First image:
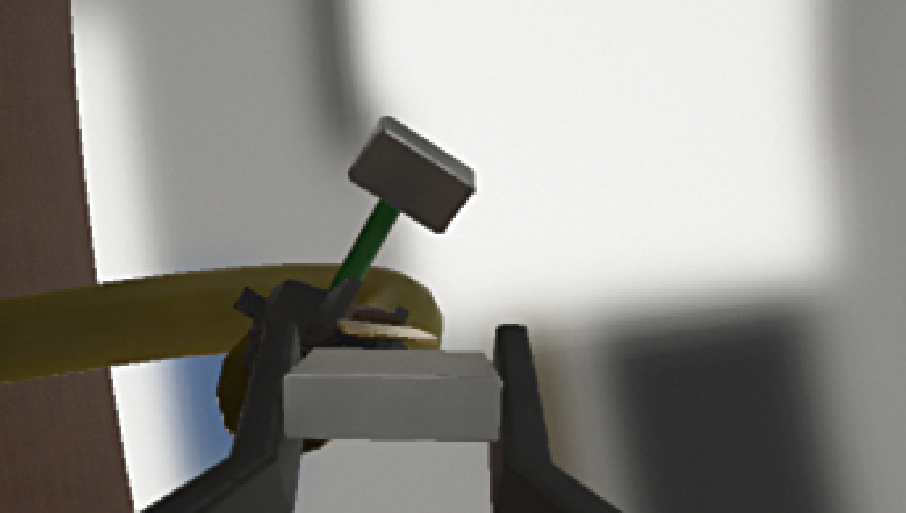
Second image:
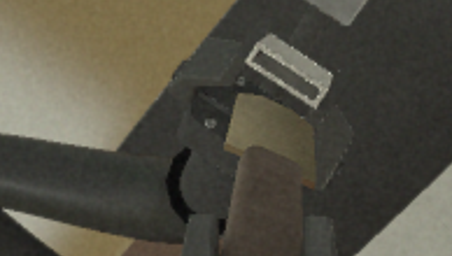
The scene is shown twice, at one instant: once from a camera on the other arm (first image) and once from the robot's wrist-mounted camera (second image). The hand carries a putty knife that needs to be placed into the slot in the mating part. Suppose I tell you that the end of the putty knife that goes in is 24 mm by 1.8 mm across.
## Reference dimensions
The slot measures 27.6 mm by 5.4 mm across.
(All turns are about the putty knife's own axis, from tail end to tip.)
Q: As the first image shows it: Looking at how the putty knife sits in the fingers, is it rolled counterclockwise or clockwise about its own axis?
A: counterclockwise
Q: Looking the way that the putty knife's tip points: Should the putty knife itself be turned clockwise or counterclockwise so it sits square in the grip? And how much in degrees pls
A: counterclockwise, 25°
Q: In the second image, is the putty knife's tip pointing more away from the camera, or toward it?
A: away
